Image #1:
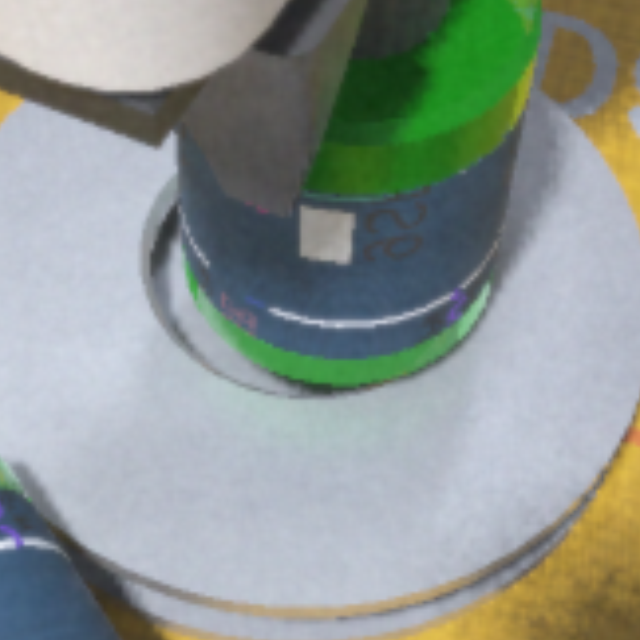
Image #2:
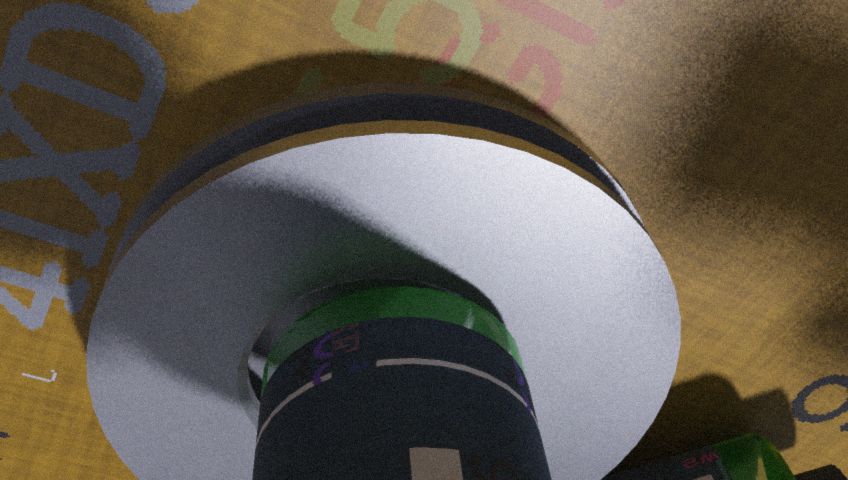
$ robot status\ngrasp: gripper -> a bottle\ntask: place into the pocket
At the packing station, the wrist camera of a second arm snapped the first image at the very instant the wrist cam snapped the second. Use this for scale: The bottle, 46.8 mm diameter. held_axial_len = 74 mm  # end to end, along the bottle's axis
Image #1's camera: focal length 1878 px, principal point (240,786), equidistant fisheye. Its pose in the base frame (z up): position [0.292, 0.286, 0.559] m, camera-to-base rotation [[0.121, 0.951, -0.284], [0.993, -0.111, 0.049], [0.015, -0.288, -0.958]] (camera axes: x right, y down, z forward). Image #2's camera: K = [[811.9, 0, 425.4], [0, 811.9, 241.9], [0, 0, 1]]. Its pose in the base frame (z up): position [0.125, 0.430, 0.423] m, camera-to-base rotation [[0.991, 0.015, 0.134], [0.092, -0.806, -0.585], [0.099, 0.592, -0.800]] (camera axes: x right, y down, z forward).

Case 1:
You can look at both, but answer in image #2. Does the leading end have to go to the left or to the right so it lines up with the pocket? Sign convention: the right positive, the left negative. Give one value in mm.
-3
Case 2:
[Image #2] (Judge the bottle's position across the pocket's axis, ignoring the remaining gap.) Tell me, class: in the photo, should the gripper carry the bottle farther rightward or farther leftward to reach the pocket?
It should carry it farther leftward.
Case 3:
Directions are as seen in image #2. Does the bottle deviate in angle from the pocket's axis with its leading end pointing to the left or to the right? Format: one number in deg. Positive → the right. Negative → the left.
1
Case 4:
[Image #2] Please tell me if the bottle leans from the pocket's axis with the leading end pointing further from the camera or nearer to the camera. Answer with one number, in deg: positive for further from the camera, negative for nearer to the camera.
-1
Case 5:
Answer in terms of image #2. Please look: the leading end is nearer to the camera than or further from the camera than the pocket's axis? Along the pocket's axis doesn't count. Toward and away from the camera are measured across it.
nearer
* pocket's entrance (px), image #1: (306,254)
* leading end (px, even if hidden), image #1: (338,258)
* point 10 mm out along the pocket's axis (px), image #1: (309,218)
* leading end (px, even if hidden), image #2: (393,376)
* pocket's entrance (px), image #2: (376,383)
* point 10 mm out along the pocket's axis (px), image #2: (379,424)
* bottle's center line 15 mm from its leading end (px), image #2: (398,443)
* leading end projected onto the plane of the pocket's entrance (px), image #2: (392,366)
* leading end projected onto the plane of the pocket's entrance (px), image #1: (337,267)
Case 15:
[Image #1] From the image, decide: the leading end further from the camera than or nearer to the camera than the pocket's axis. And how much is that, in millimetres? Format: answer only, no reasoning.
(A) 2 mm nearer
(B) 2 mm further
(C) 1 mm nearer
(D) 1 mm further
A
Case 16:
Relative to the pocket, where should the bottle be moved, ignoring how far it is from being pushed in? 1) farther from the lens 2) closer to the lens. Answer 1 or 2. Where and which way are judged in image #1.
1
